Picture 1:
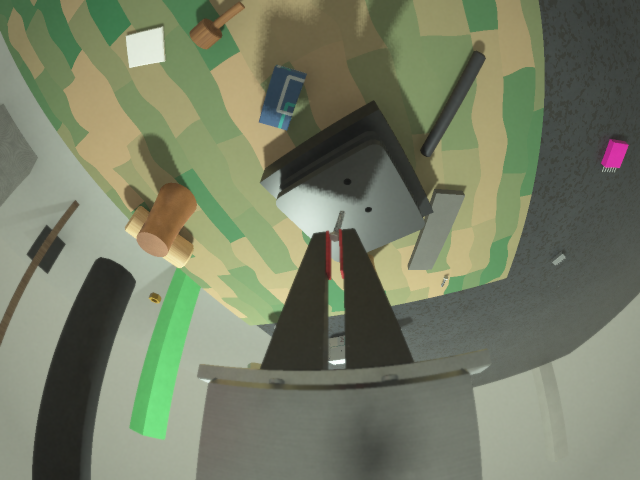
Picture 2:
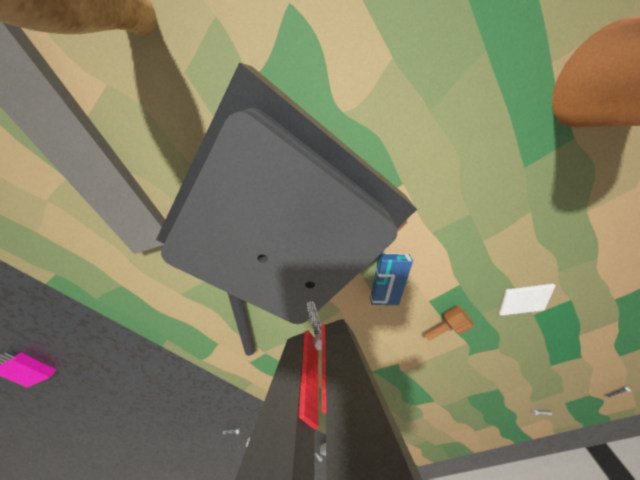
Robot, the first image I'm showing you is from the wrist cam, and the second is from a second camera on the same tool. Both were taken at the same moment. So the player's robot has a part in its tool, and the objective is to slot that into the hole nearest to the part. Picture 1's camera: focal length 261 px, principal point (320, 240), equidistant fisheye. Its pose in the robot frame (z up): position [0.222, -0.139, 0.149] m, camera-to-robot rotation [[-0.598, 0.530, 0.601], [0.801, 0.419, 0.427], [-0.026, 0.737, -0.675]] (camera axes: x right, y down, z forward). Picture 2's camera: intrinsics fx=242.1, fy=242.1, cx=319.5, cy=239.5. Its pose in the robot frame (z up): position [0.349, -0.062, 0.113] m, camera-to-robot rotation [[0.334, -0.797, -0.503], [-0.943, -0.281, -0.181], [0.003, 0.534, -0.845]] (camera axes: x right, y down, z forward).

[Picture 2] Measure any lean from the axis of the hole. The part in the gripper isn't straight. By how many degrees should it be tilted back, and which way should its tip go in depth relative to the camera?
7°, tip toward the camera

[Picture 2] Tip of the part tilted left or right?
Left

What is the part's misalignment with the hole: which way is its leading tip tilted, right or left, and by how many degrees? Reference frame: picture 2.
Left, 13 degrees

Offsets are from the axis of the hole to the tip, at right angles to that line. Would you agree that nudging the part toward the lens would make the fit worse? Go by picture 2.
Yes

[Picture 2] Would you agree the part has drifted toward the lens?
Yes
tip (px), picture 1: (342, 212)
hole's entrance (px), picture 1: (347, 181)
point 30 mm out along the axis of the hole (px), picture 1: (350, 220)
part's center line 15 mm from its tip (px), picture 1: (335, 234)
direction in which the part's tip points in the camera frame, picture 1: [0.27, -0.73, 0.63]
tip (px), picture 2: (310, 304)
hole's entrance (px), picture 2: (310, 284)
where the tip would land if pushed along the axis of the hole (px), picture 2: (311, 272)
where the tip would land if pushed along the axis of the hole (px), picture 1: (341, 191)

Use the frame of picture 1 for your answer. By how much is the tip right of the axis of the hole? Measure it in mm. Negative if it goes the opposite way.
-4
